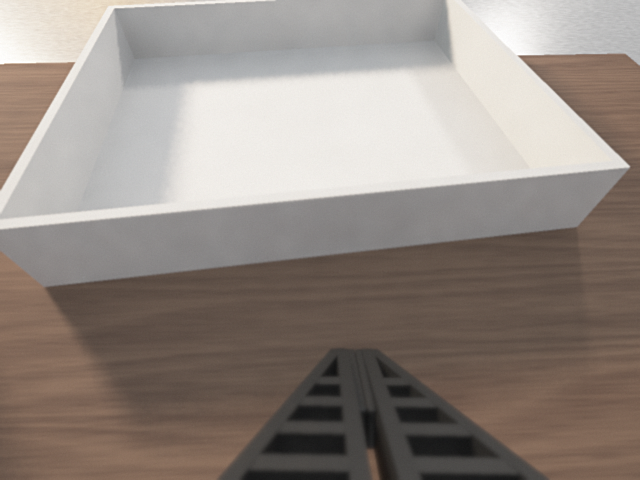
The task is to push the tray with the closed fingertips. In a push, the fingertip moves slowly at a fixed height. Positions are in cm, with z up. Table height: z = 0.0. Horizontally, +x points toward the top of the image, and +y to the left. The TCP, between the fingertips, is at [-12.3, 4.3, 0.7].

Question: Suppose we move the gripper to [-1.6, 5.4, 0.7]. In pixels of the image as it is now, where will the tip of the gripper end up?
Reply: [318, 142]

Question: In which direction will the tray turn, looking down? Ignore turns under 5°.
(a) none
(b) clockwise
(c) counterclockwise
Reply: a

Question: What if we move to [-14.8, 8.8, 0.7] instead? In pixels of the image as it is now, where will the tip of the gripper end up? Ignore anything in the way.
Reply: [186, 457]

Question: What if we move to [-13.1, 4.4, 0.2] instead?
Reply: [351, 393]
